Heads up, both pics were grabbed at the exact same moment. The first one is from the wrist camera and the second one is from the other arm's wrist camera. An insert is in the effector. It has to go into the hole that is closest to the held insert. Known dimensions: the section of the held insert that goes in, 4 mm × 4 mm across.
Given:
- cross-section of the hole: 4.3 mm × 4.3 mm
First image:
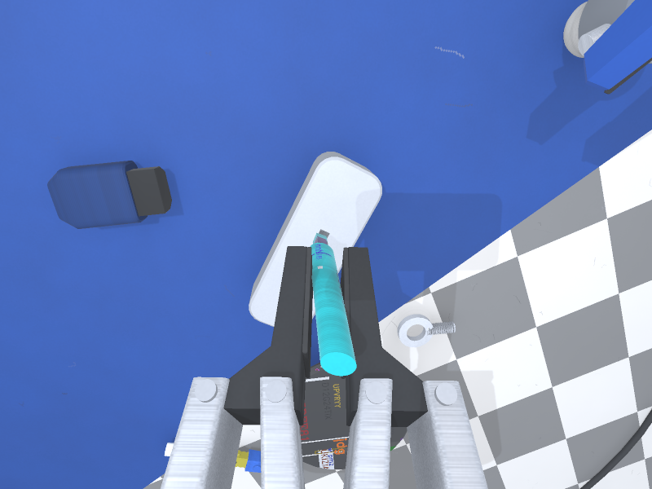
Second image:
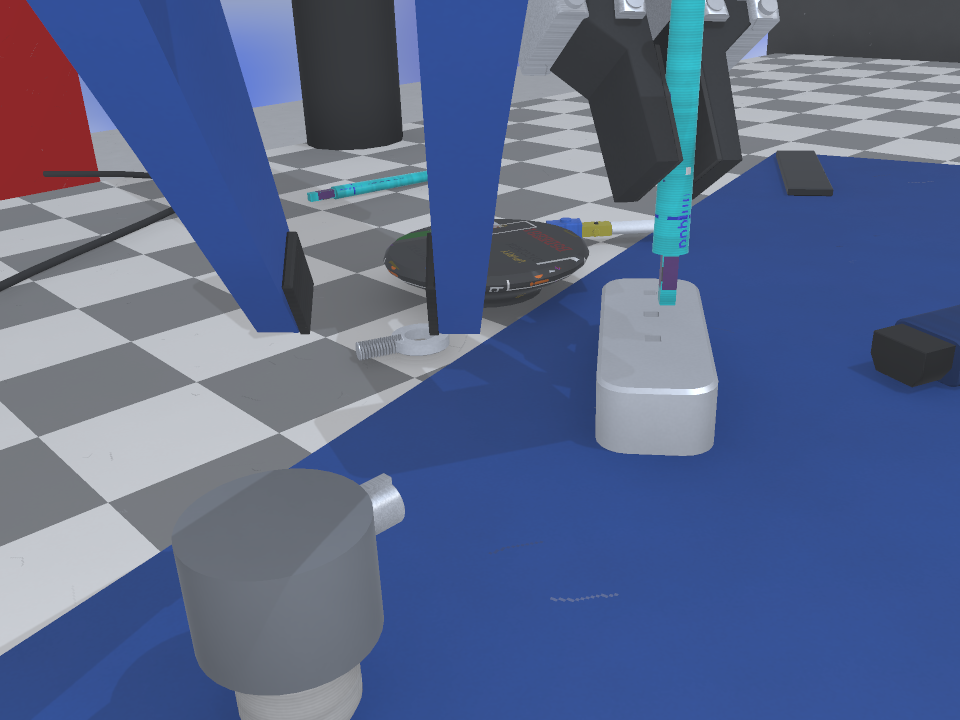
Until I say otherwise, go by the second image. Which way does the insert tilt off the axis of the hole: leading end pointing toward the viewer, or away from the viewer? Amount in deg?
0.5° away
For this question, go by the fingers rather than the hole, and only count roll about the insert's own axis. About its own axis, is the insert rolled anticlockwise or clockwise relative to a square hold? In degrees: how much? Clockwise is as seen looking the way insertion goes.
21.5° clockwise
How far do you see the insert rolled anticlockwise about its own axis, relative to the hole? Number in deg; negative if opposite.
+4.8
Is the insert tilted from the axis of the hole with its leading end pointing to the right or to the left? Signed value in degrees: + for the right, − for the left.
-1.3
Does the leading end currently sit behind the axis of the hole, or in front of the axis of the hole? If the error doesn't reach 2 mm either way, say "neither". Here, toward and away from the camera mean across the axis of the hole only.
neither
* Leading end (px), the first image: (319, 238)
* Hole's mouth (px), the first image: (322, 235)
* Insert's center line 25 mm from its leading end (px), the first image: (323, 264)
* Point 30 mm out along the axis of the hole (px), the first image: (329, 265)
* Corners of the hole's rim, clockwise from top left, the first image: (320, 229), (329, 233), (325, 242), (316, 237)
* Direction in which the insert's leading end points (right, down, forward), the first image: [-0.07, -0.34, 0.94]
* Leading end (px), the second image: (666, 302)
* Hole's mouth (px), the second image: (652, 338)
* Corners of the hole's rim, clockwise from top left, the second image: (644, 335), (660, 335), (661, 341), (644, 341)
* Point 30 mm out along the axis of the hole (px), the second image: (657, 228)
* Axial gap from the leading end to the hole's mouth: 10.6 mm
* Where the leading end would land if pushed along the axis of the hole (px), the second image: (664, 340)
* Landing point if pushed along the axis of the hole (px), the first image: (317, 230)
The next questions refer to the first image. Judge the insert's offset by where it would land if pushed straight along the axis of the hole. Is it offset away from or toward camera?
Toward
